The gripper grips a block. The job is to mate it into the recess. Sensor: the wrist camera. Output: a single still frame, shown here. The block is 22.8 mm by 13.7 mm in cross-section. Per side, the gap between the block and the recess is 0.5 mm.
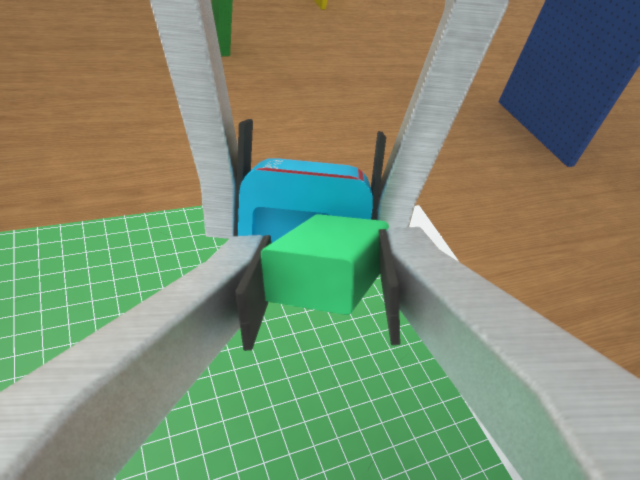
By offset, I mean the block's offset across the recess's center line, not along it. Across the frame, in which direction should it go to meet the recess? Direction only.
left

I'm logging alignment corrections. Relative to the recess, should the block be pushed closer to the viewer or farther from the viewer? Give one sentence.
It should be pushed farther from the viewer.

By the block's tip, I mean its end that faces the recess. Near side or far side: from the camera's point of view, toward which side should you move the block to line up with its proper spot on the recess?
Far side

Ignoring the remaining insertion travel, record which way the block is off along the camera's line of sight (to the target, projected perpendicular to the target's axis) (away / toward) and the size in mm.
Toward, 3 mm

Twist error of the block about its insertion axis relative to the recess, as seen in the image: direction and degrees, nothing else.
counterclockwise 5°

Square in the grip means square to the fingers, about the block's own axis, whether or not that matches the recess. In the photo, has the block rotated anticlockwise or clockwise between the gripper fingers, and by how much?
It has rotated 5° clockwise between the fingers.

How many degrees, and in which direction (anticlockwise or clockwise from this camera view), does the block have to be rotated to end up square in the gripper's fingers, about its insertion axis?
5°, anticlockwise

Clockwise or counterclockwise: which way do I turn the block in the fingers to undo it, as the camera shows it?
counterclockwise

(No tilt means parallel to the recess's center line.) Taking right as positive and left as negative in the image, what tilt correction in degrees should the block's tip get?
-18°
